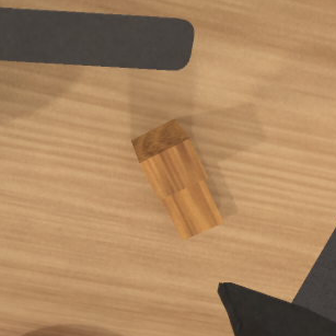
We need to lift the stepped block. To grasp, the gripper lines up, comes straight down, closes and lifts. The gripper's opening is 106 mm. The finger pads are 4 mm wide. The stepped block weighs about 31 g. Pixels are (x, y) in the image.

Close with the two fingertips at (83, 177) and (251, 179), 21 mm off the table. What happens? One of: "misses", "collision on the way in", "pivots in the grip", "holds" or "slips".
slips
